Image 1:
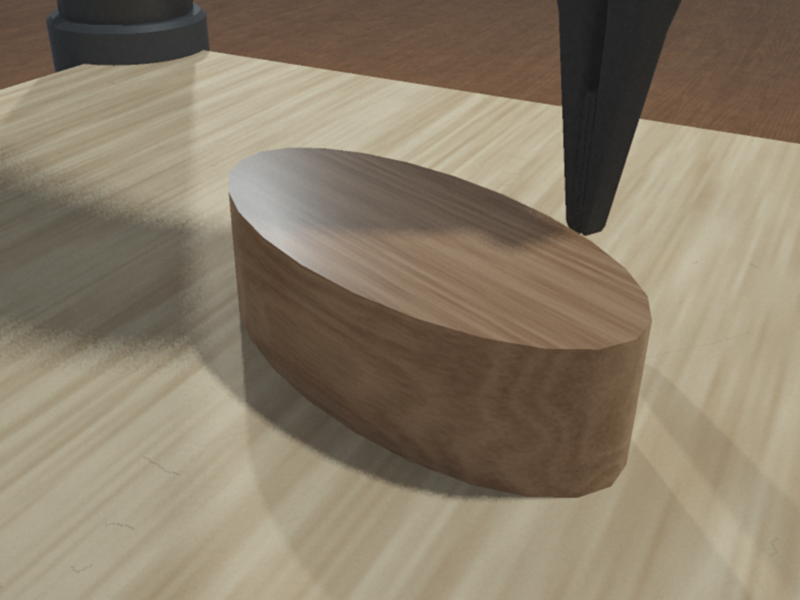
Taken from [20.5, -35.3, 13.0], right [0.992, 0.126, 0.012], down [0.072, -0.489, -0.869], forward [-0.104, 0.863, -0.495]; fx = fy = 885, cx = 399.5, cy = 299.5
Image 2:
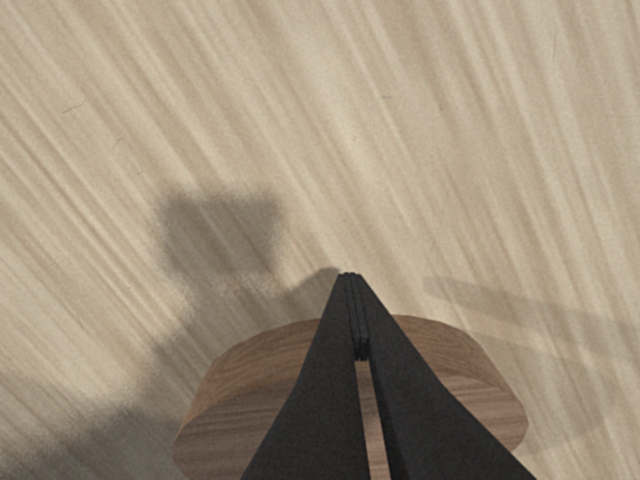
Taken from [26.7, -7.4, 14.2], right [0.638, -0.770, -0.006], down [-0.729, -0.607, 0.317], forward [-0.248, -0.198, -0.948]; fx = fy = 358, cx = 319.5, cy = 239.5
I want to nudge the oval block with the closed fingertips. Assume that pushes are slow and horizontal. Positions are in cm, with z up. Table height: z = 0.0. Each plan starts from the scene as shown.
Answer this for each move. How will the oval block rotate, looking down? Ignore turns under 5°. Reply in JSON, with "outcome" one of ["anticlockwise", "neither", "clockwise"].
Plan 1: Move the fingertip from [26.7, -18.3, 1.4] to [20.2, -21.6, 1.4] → {"outcome": "clockwise"}
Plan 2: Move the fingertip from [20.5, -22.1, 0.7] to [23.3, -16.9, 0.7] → {"outcome": "anticlockwise"}
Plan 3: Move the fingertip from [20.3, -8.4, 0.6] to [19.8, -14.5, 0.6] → {"outcome": "clockwise"}
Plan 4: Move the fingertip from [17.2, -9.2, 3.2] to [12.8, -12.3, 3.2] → {"outcome": "anticlockwise"}
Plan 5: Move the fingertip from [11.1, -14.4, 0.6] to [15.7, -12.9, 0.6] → {"outcome": "clockwise"}
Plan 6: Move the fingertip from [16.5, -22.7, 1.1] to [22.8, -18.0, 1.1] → {"outcome": "anticlockwise"}
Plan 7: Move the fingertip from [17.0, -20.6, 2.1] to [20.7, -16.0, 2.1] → {"outcome": "anticlockwise"}
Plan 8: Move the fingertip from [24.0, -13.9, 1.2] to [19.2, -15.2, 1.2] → {"outcome": "neither"}
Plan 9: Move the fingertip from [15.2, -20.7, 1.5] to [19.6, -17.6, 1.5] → {"outcome": "anticlockwise"}
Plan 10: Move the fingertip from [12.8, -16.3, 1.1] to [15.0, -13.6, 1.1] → {"outcome": "clockwise"}
